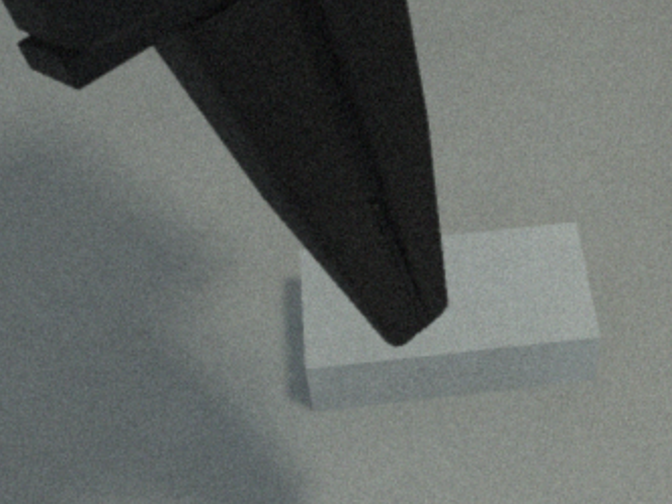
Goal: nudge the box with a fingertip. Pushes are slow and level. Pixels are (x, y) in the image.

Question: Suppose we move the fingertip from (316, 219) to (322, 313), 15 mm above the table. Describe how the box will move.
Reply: It slides, and turns counterclockwise by about 20° (seen from above).
